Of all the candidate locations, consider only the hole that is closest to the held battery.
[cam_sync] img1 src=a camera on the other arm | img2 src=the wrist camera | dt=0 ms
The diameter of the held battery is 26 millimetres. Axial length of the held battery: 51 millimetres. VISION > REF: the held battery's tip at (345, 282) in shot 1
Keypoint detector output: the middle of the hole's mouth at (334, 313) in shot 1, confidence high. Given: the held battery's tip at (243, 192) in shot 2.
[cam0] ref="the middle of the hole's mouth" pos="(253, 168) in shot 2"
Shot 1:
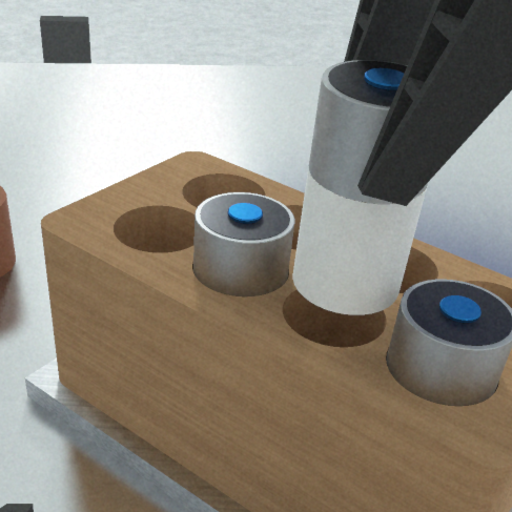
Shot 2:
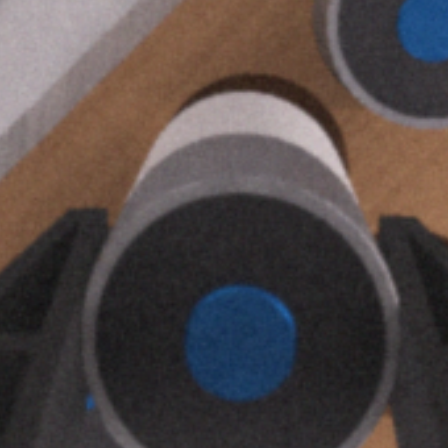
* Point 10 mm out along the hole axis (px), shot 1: (340, 281)
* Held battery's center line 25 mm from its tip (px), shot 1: (363, 192)
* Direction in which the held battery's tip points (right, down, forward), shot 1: [-0.07, 0.77, 0.64]
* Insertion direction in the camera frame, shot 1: [-0.07, 0.78, 0.62]
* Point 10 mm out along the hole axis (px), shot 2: (255, 184)
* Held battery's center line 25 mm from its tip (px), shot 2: (242, 249)
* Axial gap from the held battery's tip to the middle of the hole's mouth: 10.8 mm
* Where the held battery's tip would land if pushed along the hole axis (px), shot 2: (241, 174)
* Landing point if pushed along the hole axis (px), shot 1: (338, 317)

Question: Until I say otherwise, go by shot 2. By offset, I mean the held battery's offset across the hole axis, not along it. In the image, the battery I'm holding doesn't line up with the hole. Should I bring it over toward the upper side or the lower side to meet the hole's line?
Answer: upper

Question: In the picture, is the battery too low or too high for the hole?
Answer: It's too low in the picture.

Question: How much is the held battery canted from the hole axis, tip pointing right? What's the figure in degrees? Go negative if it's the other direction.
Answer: 2

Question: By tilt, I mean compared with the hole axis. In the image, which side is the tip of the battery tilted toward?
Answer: Right

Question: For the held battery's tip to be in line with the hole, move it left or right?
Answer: Right

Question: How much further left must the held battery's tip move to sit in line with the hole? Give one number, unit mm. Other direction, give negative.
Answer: -1.6

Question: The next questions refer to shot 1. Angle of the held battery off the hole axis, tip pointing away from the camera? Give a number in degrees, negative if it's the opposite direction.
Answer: 1

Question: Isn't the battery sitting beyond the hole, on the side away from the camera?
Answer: No

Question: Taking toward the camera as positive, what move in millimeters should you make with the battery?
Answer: -1.2 mm
